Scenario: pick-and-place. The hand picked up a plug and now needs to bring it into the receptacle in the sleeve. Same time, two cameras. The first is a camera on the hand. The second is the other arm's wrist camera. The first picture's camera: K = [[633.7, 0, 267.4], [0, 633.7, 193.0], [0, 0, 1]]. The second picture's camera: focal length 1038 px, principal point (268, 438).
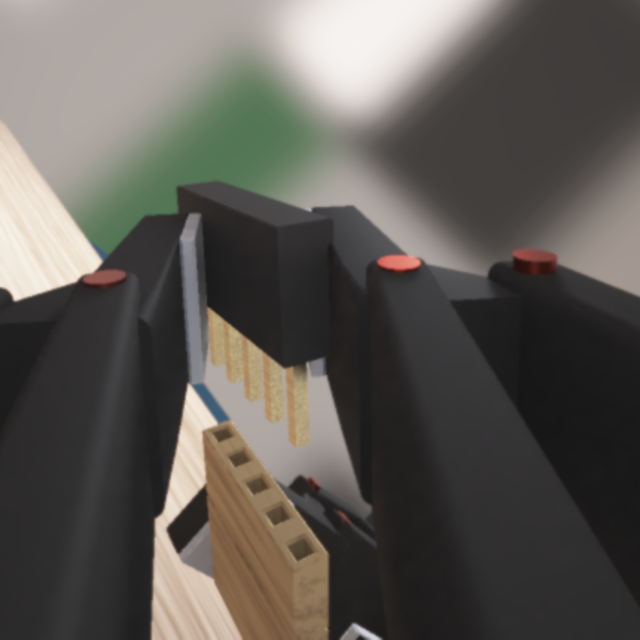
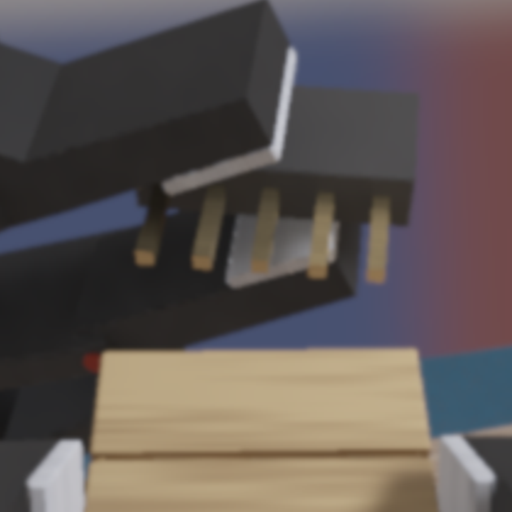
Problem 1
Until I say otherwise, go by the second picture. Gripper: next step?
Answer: Swing the plug's tail end 7° left and 3° to the far side, pivoting on its leading end. Then slide it straight in.

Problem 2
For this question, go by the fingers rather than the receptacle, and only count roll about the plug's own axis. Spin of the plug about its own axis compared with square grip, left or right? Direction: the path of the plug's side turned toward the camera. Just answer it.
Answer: right

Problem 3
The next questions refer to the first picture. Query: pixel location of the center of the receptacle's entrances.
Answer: (257, 483)

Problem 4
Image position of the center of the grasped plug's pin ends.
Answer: (254, 397)

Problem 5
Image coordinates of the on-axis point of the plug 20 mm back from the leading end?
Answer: (247, 290)

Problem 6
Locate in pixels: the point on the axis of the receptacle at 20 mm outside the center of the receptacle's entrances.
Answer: (252, 393)

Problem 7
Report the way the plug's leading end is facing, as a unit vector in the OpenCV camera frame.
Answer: [0.05, 0.98, 0.19]

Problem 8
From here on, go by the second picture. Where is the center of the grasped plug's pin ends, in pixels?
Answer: (259, 266)

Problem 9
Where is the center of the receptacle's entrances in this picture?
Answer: (259, 367)

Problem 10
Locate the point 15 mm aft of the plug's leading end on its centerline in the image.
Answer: (271, 195)

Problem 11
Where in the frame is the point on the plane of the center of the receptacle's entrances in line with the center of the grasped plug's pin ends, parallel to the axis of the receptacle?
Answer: (260, 366)

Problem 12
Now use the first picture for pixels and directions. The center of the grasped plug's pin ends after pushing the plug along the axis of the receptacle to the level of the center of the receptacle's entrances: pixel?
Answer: (258, 482)

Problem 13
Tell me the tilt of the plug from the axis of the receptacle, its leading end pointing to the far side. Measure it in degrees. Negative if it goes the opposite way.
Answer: -8

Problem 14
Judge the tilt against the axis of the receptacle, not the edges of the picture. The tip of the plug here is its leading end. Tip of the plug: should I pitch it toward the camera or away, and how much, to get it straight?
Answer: Away, 8°
